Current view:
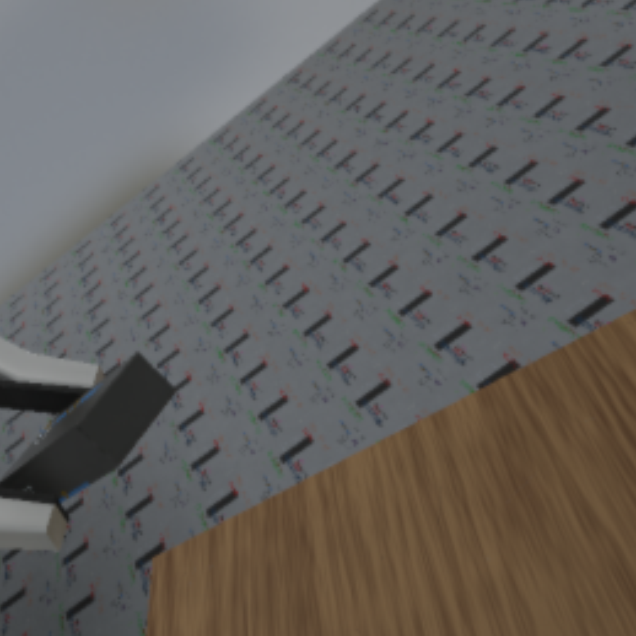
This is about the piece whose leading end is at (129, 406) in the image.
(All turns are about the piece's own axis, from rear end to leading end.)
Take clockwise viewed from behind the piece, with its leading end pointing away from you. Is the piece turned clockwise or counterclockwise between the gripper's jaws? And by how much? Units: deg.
20 deg counterclockwise
